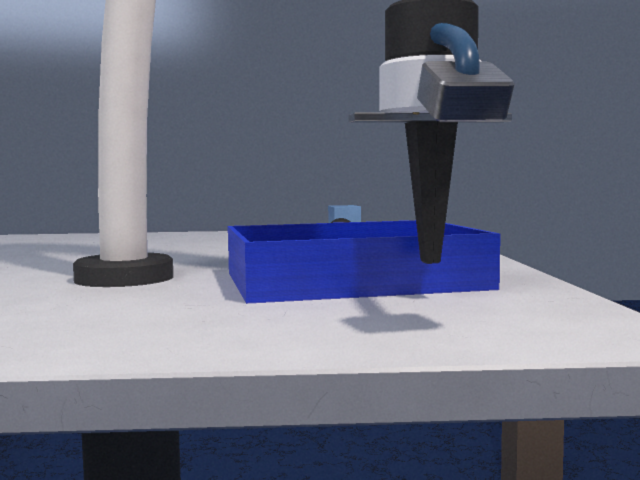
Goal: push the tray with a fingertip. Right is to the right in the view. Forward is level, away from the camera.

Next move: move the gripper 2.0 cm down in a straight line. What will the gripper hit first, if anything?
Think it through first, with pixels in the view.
Path of the gripper's tip: (430, 262) to (430, 288)
Height above the table: 2.8 cm to 0.9 cm
Nothing is in the way.
Answer: Nothing
